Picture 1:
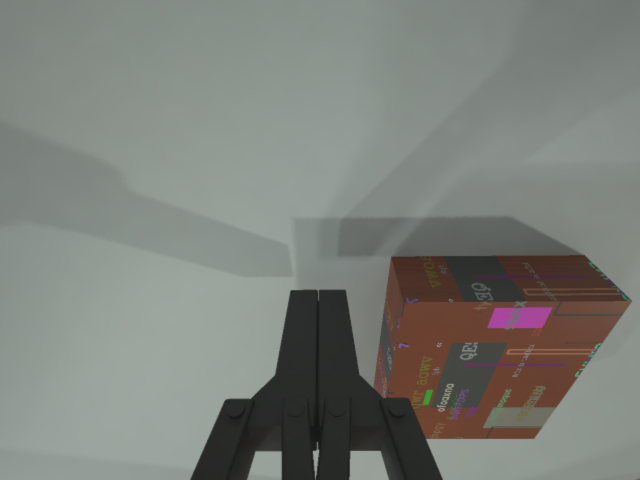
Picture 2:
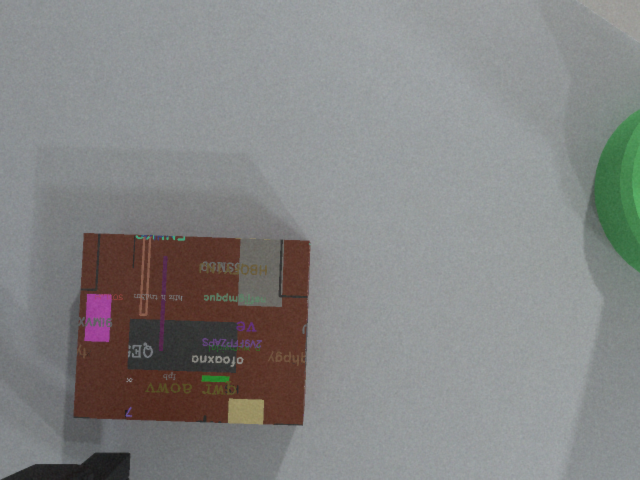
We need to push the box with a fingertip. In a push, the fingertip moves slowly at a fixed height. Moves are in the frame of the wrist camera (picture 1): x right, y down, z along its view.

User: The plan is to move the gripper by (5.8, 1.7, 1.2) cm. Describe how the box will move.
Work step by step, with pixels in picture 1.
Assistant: The push goes from (318, 303) to (462, 341).
In picture 1, it goes mostly right.
The center of mass is at (470, 357).
The push's line passes above the center of mass.
Pushing right, above the center of mass, turns it clockwise.
Answer: It slides, and turns clockwise by about 10° (seen from above).
